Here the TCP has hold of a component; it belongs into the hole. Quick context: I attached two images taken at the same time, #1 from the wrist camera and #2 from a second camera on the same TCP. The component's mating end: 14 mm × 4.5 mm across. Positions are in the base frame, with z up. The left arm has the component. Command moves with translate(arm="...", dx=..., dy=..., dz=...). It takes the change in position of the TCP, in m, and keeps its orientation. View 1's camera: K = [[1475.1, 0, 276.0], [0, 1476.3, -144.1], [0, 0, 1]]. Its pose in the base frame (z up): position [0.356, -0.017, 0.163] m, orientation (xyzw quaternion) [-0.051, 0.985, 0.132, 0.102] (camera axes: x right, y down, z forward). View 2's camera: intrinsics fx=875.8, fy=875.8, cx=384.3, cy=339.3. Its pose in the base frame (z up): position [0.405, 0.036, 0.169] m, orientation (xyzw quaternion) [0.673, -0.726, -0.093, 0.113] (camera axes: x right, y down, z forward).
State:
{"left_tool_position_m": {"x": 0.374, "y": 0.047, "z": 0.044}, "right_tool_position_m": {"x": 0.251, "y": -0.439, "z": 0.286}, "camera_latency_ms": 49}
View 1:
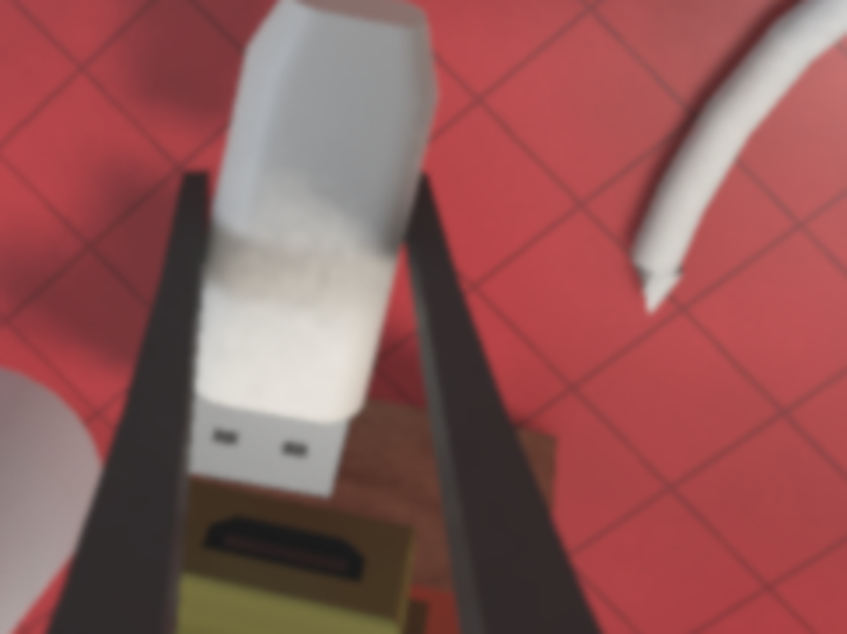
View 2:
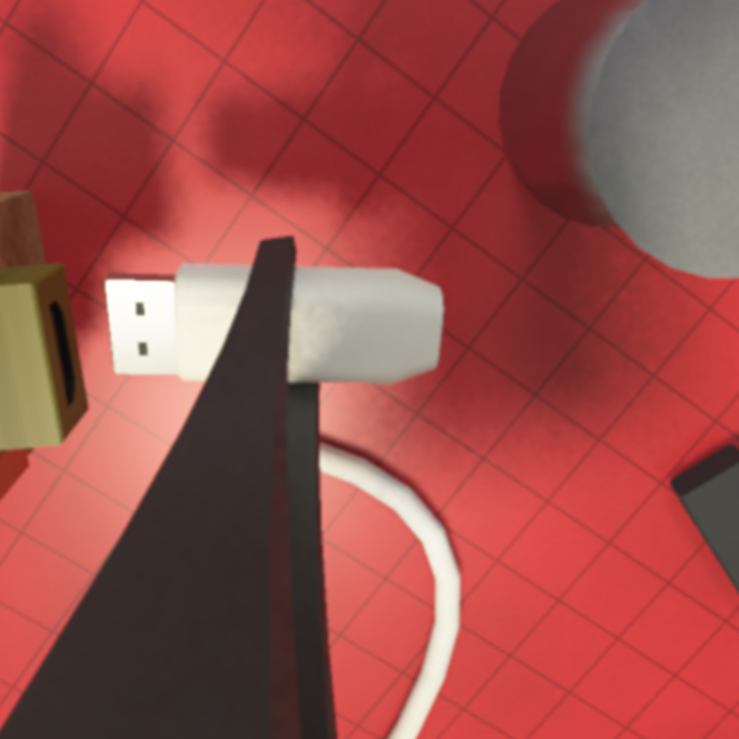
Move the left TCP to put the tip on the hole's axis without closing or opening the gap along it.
translate(arm="left", dx=-0.004, dy=0.000, dz=0.000)

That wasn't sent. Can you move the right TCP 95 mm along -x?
translate(arm="right", dx=-0.095, dy=0.000, dz=0.000)
